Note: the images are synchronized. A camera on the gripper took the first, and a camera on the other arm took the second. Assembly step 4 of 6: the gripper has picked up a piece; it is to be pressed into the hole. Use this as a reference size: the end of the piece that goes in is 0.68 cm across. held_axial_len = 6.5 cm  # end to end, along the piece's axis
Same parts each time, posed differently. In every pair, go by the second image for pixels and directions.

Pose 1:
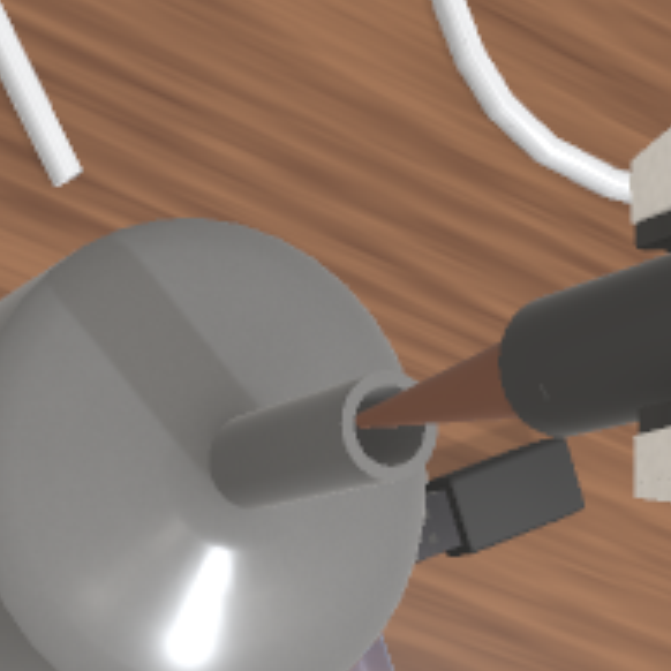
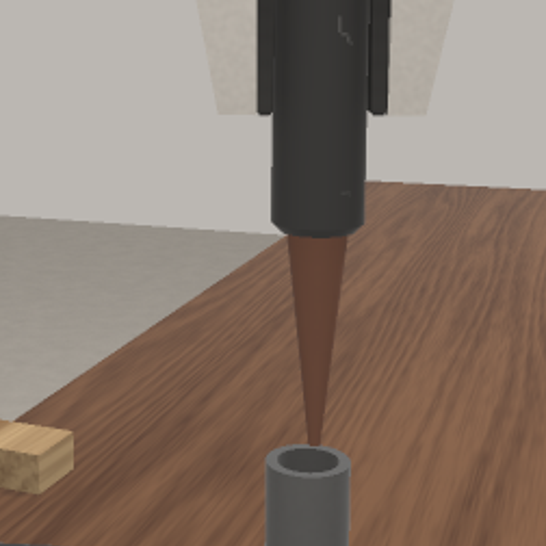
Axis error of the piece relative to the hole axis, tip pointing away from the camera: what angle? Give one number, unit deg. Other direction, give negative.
0

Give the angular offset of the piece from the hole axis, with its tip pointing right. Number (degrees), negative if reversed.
0

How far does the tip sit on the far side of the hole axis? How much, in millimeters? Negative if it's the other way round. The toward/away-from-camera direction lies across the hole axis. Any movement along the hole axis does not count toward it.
-5.5

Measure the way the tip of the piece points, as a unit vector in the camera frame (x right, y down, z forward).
[0.00, 0.99, 0.14]

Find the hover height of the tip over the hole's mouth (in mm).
4.2 mm

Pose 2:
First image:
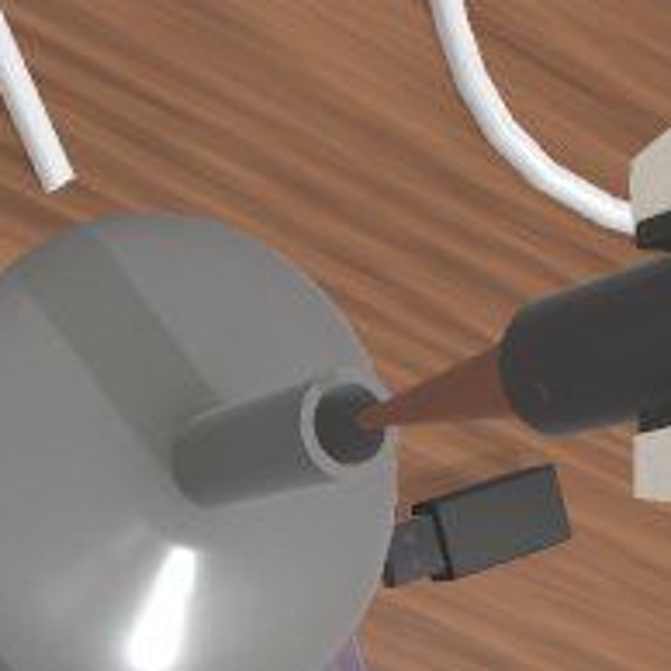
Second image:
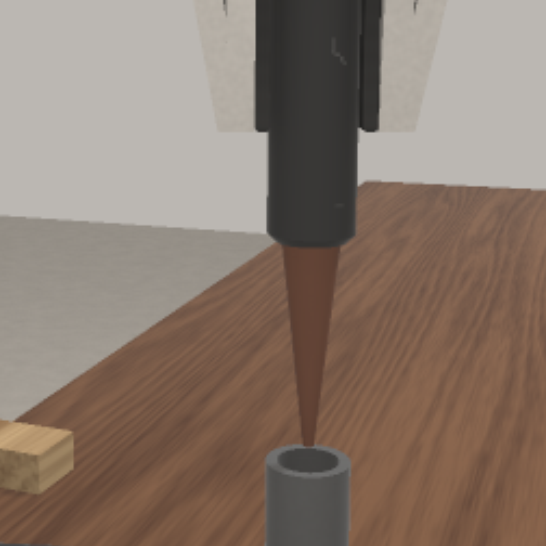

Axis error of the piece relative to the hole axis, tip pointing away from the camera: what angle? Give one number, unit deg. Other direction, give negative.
0

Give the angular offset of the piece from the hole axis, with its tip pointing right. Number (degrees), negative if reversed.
0

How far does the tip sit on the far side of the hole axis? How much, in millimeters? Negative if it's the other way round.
0.0

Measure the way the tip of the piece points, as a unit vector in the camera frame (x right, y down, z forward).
[0.00, 0.99, 0.14]

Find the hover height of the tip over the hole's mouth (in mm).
1.9 mm

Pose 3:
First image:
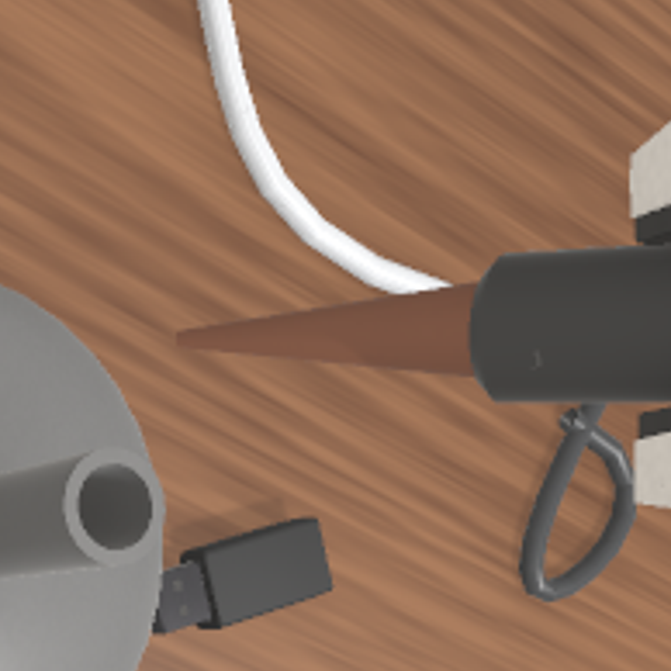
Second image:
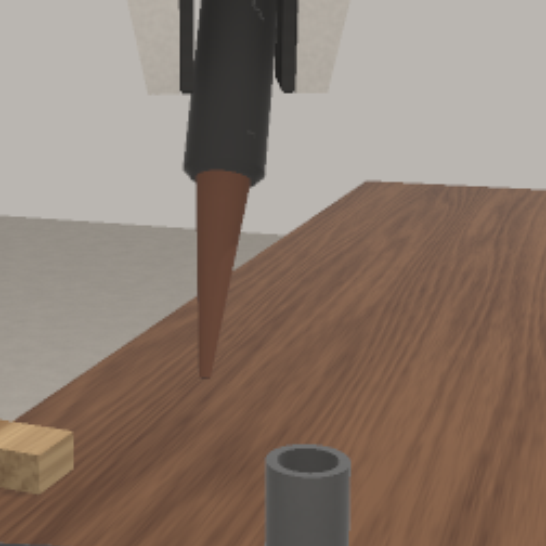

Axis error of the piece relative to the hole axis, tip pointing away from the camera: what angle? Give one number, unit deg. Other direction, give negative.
-27

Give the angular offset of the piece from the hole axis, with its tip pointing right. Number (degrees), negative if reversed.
-4

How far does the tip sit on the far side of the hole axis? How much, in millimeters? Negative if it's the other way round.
-1.1

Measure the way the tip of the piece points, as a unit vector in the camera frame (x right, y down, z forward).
[-0.09, 0.94, -0.33]

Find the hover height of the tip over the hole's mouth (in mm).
10.2 mm

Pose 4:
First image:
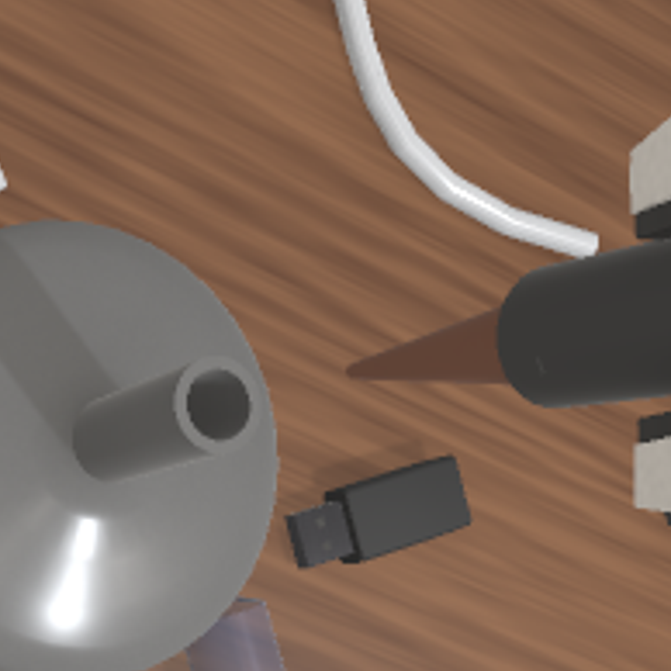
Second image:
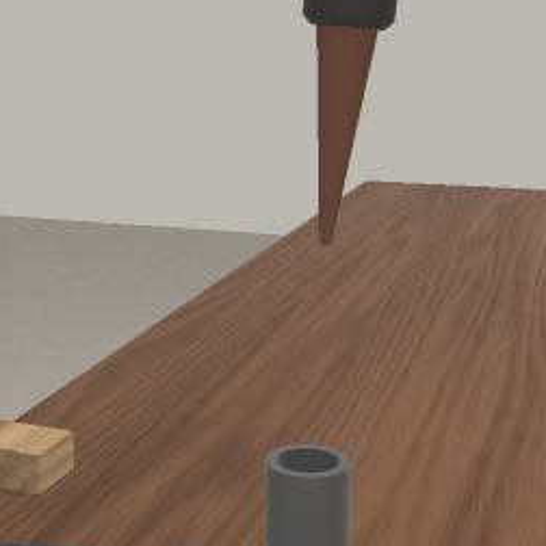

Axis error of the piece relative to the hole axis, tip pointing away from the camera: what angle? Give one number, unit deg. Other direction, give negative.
-1

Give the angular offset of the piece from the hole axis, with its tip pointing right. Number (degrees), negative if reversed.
-5

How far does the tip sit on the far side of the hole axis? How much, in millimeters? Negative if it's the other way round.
-1.4

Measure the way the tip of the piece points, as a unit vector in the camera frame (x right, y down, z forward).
[-0.09, 0.99, 0.14]

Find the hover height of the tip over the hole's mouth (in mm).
26.4 mm
